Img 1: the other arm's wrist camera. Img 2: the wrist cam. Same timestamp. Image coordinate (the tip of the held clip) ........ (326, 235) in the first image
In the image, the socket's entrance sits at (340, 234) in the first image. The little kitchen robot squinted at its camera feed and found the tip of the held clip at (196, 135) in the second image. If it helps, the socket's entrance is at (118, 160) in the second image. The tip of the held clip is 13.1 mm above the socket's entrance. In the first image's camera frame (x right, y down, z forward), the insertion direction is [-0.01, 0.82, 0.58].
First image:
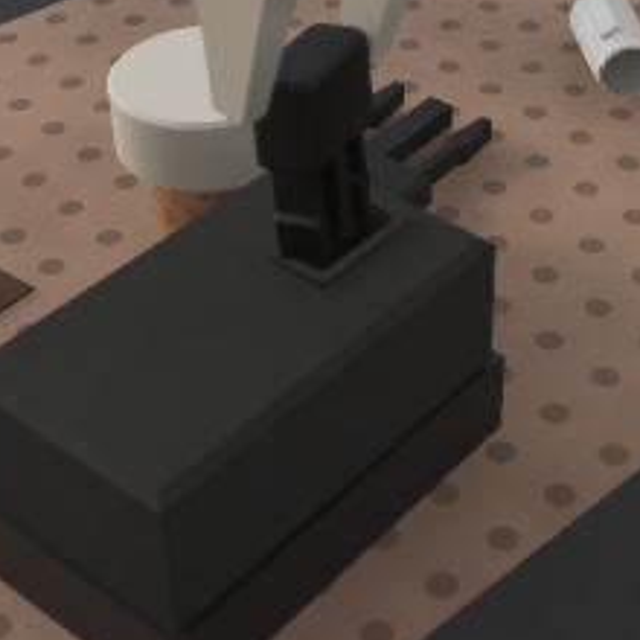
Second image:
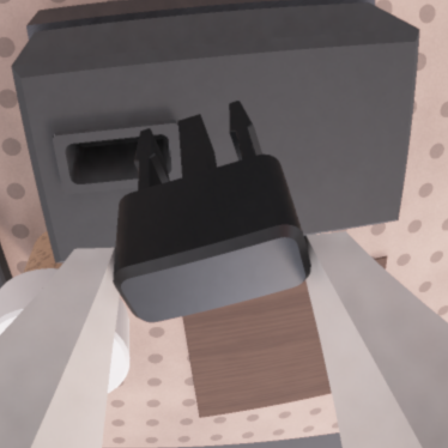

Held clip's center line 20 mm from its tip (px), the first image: (316, 126)
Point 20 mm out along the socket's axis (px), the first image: (337, 140)
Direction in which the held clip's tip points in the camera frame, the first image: [0.05, 0.88, 0.48]
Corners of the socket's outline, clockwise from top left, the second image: (63, 144), (168, 133), (172, 175), (71, 185)
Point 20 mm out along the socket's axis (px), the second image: (116, 217)
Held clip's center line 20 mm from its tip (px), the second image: (206, 213)
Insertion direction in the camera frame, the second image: [-0.07, -0.42, 0.91]
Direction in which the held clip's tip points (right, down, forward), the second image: [-0.02, -0.53, 0.85]
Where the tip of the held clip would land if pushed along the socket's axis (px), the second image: (188, 105)
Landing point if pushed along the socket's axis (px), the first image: (329, 297)
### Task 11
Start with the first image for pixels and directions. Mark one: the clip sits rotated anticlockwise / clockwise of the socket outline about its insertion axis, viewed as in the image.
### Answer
anticlockwise
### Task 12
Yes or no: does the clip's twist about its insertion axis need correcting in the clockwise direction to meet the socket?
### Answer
Yes
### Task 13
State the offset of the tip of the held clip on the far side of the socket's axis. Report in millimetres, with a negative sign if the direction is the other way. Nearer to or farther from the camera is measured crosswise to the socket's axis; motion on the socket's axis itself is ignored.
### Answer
-17.4
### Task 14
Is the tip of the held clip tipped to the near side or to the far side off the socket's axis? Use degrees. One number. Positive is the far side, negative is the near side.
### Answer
-7
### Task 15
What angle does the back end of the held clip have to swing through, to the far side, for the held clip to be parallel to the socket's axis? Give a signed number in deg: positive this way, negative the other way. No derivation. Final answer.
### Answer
-7
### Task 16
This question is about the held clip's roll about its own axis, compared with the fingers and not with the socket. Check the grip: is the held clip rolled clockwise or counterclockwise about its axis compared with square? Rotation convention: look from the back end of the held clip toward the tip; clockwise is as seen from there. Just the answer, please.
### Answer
Counterclockwise
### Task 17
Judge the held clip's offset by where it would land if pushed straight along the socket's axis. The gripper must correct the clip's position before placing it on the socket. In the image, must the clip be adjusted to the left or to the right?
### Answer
To the right
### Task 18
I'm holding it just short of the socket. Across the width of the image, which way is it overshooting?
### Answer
To the left.
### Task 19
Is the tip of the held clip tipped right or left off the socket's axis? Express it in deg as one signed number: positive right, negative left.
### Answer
3
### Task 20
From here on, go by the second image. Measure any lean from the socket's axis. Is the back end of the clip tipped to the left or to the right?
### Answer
left
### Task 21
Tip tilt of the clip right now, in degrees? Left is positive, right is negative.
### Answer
-3°
